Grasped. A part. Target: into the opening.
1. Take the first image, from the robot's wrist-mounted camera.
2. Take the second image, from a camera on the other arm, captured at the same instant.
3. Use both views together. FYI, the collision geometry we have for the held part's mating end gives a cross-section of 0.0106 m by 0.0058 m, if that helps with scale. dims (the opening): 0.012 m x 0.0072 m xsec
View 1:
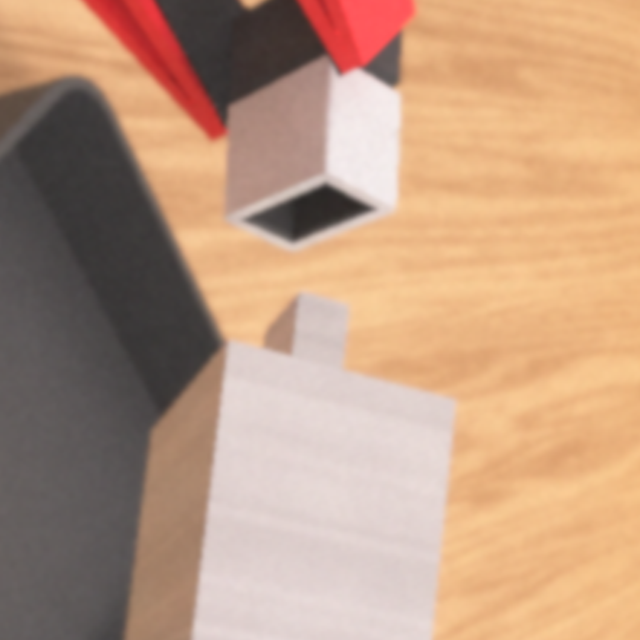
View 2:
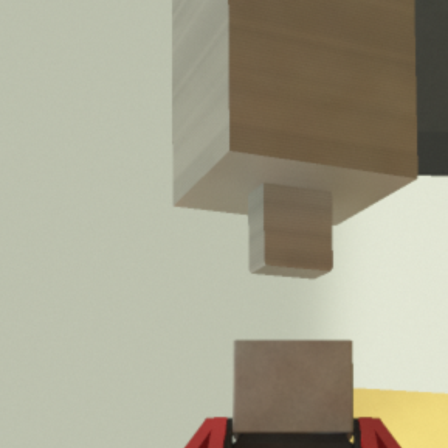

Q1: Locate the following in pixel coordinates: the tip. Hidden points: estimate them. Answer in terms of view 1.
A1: x=306, y=316

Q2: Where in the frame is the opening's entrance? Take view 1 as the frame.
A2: x=308, y=214

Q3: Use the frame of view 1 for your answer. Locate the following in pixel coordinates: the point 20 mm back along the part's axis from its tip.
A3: x=285, y=492

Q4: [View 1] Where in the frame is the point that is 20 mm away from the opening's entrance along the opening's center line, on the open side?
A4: x=300, y=395

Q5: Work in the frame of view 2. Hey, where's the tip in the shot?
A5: x=290, y=272

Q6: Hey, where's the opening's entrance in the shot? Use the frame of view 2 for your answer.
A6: x=292, y=350

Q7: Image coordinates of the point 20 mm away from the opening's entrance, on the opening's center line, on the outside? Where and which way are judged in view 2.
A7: x=292, y=214

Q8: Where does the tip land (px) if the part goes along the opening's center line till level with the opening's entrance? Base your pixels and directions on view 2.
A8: x=290, y=350

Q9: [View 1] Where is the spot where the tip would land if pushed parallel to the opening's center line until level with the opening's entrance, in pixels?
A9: x=310, y=213

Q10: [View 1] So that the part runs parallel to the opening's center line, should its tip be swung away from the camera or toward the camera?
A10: toward

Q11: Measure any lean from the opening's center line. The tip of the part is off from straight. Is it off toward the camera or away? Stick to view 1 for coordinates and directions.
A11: away

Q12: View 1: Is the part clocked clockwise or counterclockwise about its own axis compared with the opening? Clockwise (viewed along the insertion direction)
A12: counterclockwise

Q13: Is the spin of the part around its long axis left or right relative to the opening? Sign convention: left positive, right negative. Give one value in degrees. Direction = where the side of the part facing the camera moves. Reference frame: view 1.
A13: 24

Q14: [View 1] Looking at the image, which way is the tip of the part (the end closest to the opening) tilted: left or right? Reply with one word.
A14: right

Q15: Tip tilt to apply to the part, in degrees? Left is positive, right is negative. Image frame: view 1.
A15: +4°

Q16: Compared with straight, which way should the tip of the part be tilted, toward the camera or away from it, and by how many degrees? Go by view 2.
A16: Toward the camera, 6°

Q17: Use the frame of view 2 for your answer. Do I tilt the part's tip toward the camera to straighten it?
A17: Yes.
